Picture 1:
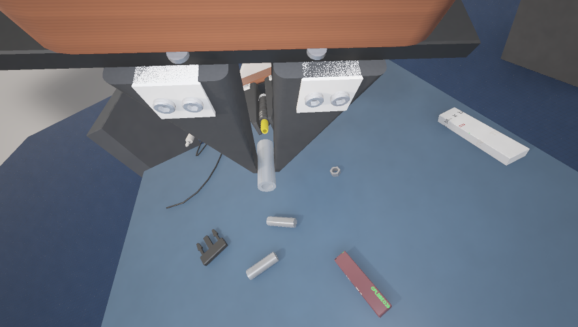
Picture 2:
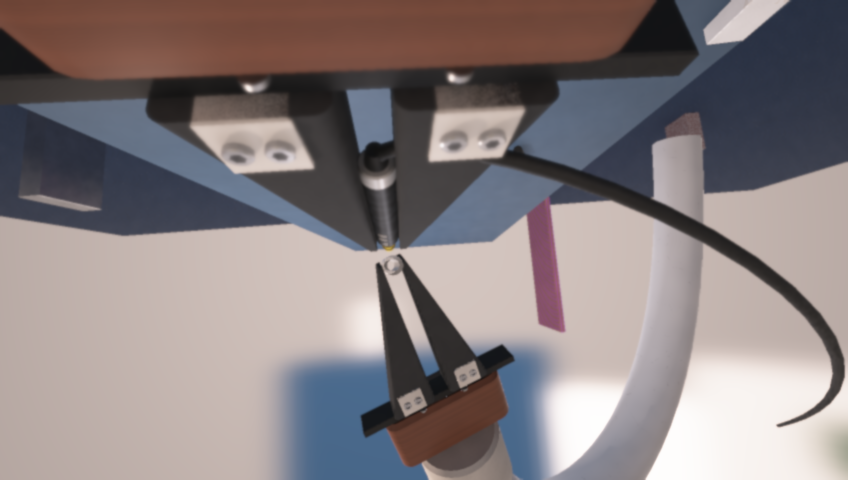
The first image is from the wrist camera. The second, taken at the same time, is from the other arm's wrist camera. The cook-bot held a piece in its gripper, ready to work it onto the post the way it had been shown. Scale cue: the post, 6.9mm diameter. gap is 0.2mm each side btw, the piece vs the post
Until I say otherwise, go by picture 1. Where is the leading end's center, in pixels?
[265, 144]
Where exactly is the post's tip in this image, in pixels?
[264, 131]
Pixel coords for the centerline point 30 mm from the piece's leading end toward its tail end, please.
[266, 176]
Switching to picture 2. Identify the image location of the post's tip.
[389, 246]
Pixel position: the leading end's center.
[393, 265]
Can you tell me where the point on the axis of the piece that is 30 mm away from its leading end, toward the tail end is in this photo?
[389, 265]
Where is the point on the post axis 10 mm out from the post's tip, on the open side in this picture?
[389, 252]
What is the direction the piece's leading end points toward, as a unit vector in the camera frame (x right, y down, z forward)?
[0.17, -0.08, -0.98]
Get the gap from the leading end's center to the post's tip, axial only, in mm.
29 mm
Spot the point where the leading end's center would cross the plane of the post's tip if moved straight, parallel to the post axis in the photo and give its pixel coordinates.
[391, 251]
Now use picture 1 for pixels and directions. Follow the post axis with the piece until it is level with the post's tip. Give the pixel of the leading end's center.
[264, 127]
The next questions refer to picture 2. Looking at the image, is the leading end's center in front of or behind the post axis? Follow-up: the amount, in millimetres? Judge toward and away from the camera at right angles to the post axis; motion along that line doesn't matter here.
in front, 3 mm
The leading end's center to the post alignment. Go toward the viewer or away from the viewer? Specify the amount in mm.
away, 3 mm
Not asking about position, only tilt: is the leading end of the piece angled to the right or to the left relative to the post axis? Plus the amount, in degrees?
right, 4°
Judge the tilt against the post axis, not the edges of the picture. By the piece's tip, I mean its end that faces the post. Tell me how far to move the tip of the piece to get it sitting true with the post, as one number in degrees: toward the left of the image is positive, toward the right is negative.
4°
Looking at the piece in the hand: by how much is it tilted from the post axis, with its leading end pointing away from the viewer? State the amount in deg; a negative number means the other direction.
-15
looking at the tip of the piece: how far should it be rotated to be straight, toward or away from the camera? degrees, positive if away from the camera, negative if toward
+15°
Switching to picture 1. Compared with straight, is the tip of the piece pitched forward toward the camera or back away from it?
The tip is pitched forward toward the camera.
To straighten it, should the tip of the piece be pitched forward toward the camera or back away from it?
The tip should be pitched back away from the camera.
